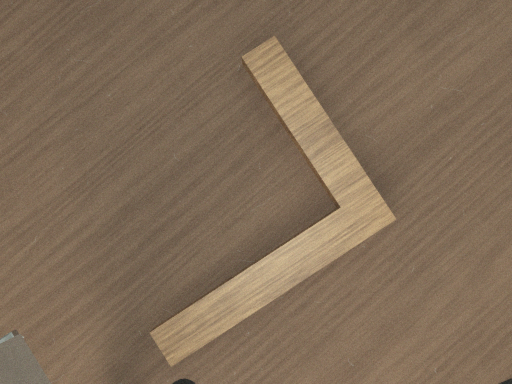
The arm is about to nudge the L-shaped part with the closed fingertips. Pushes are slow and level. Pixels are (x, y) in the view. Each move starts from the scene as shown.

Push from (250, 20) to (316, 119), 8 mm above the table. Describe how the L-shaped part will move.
It slides, and turns clockwise by about 15° (seen from above).

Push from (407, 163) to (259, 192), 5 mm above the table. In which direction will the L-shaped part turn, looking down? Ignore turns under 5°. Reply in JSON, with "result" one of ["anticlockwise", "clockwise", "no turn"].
{"result": "anticlockwise"}

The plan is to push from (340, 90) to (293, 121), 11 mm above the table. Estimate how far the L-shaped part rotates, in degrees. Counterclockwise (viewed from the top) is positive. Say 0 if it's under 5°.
10

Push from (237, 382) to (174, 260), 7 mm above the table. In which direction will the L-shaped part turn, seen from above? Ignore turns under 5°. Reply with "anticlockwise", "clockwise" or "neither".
clockwise

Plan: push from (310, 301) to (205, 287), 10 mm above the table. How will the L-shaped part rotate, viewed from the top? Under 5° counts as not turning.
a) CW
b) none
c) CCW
a

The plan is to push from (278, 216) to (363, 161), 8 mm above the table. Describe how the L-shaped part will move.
It slides along with almost no turn.

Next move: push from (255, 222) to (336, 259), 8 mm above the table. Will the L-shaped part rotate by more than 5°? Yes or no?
Yes

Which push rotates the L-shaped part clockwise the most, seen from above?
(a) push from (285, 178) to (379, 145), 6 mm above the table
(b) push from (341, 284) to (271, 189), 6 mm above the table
(a)
